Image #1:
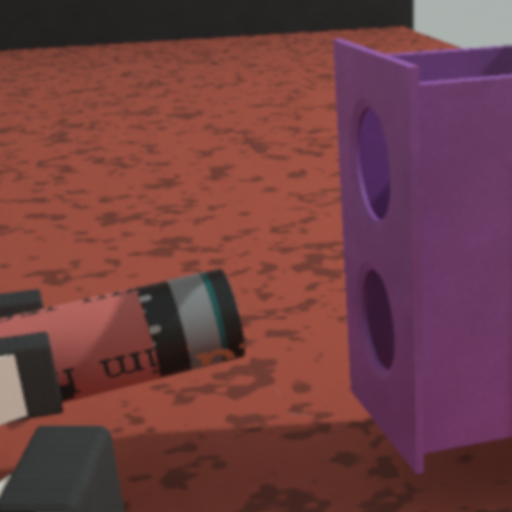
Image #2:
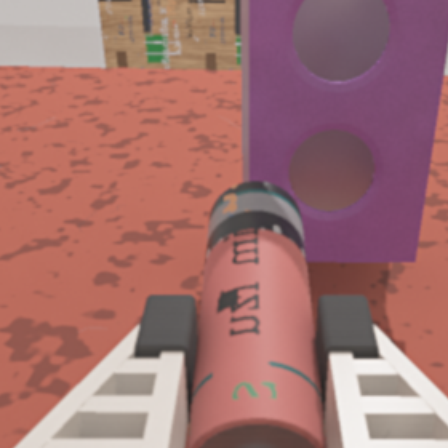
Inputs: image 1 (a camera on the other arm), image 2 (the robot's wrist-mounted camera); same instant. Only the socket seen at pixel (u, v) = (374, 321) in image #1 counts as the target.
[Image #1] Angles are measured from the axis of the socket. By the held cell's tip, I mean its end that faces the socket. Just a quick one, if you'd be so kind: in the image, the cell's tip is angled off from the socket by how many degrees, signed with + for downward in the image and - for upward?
-5°

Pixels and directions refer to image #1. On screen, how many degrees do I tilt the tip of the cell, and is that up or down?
5°, down

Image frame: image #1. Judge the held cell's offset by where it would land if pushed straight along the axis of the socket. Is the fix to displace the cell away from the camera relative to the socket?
No

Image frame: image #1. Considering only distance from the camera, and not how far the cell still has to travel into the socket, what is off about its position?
It is too far from the camera

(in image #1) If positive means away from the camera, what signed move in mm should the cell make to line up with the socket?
-18.8 mm

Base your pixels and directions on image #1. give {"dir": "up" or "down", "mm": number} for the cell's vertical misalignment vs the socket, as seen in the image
{"dir": "up", "mm": 6.5}

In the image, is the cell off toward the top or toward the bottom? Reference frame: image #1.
Top

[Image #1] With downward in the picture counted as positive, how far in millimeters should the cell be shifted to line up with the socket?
+6.5 mm
